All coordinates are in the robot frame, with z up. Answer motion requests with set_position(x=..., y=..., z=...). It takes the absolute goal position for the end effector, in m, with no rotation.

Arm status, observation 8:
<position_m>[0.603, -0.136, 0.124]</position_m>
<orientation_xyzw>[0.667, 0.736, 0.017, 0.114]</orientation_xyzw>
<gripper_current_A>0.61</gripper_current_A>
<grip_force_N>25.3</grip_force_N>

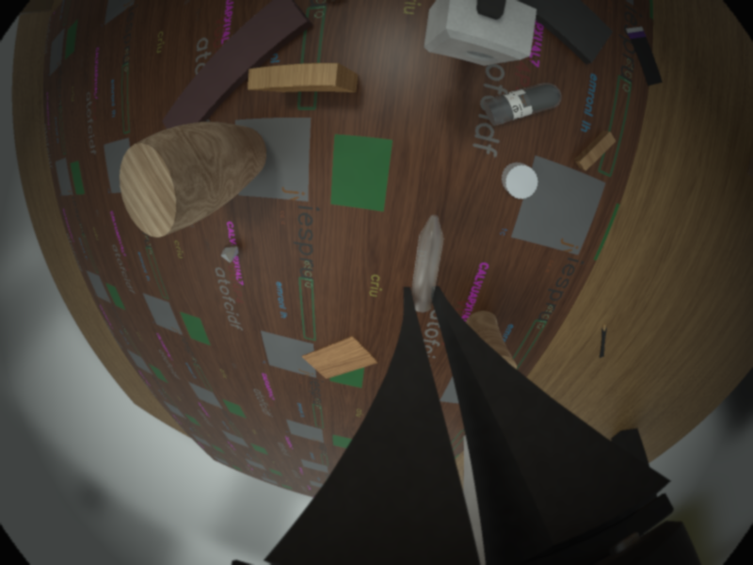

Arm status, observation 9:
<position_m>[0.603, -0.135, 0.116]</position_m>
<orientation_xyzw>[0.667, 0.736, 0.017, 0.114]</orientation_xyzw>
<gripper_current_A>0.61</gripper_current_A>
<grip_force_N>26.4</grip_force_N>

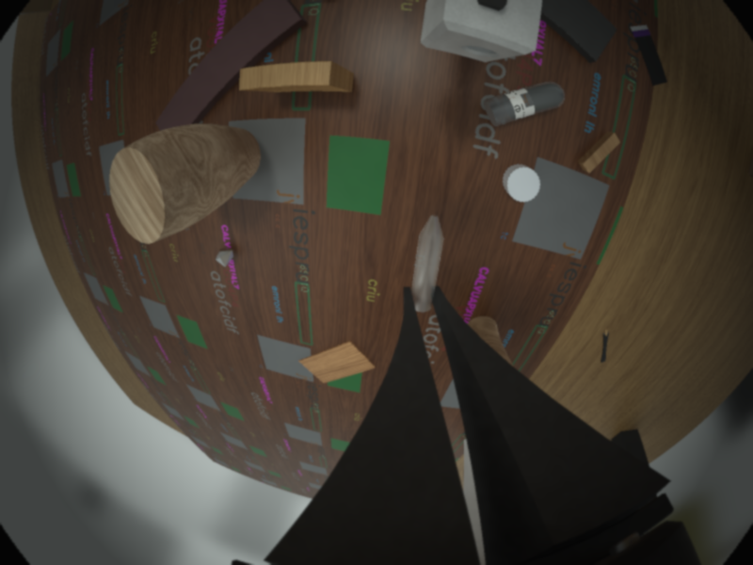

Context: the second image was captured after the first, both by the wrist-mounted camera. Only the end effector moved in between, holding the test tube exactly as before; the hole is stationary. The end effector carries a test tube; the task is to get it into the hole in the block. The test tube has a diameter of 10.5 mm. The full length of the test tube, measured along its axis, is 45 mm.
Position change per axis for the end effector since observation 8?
[0.000, 0.001, -0.008]
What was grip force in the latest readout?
26.4 N
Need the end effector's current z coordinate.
0.116 m
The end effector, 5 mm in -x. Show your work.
Now at [0.603, -0.135, 0.116]
Move by [-0.005, 0.000, 0.000]
x: 0.603 - 0.005 = 0.598
y: -0.135 + 0.000 = -0.135
z: 0.116 + 0.000 = 0.116
Final answer: set_position(x=0.598, y=-0.135, z=0.116)
